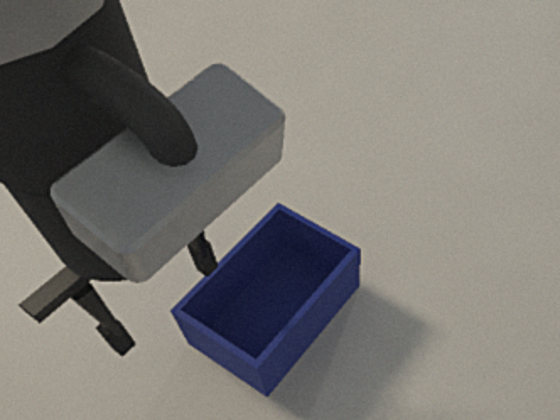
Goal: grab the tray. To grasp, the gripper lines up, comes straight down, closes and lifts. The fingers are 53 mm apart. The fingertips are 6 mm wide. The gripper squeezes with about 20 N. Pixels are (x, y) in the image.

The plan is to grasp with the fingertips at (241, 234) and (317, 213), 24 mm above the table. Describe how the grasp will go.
It slips out as the fingers close.
